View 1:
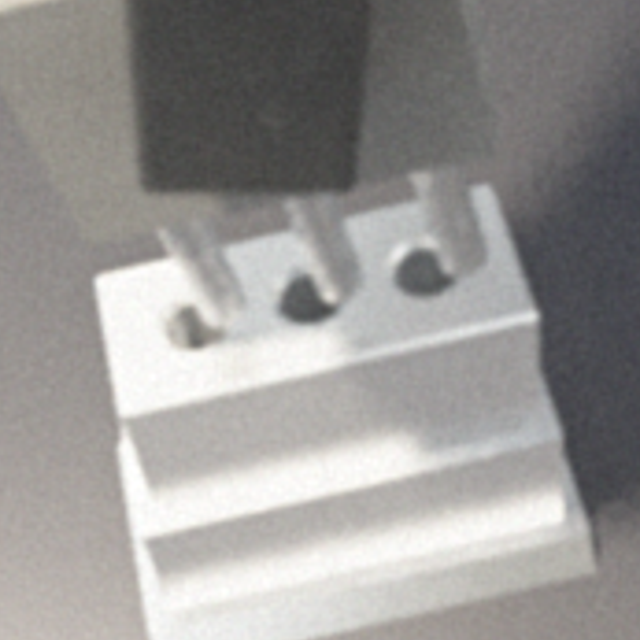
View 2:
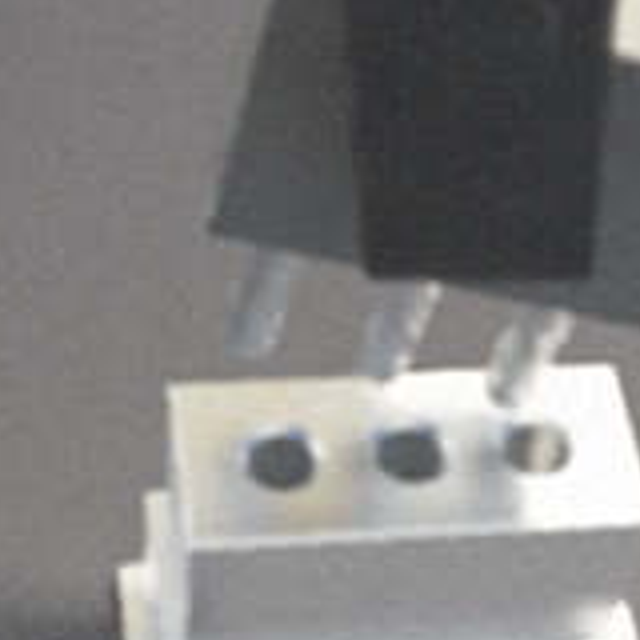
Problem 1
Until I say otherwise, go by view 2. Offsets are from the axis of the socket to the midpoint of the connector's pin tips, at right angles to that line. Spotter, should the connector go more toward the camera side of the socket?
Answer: Yes

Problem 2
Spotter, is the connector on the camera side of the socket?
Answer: No

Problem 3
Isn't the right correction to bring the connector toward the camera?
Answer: Yes

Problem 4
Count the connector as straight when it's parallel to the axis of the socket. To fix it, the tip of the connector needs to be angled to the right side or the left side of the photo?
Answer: It needs to be angled to the right side.

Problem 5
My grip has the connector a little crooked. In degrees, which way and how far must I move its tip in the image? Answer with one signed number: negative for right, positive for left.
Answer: -9.2°

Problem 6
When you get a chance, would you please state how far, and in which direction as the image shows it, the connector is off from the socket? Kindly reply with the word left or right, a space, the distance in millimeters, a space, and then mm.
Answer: left 4 mm

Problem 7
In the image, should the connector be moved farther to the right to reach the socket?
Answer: Yes

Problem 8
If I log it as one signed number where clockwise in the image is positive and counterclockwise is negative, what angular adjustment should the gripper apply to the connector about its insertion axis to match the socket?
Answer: -10.1°

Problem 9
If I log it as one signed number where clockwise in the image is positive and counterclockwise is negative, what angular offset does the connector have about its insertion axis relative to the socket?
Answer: 10.1°

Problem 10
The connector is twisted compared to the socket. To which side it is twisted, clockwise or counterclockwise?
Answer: Clockwise
